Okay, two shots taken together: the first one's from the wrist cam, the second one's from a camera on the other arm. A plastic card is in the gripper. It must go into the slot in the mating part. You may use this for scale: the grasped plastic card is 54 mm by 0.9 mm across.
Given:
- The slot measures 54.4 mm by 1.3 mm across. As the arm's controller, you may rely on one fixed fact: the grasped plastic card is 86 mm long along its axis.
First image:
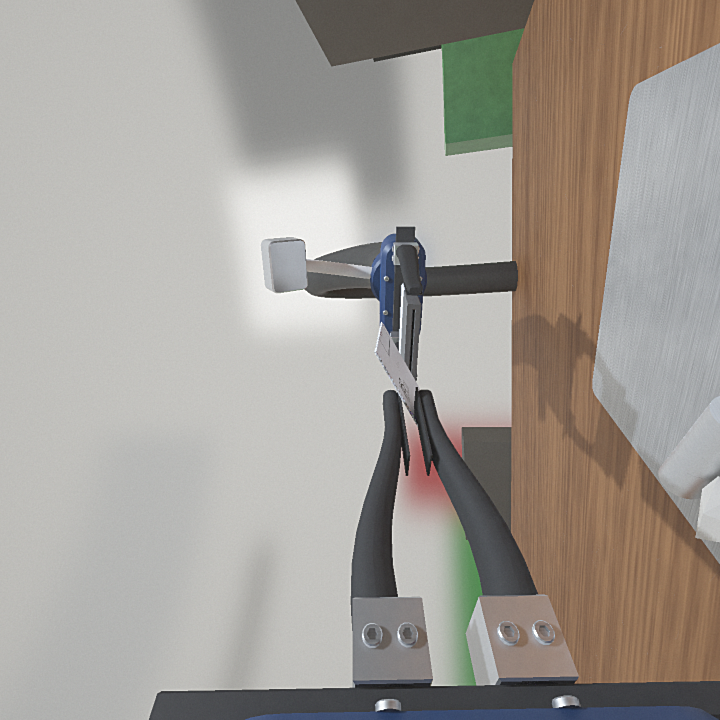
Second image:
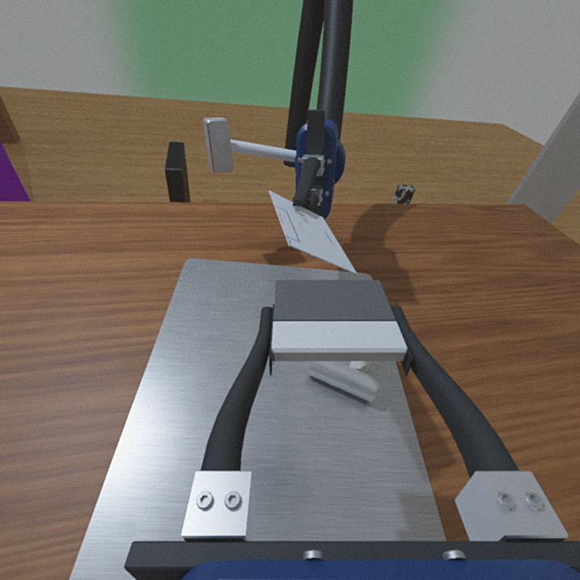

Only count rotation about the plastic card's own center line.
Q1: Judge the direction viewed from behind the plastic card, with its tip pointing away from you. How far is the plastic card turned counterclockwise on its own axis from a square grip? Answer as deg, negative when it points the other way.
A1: 29.7
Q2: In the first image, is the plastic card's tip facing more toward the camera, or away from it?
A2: away
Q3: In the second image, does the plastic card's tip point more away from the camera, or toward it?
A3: toward
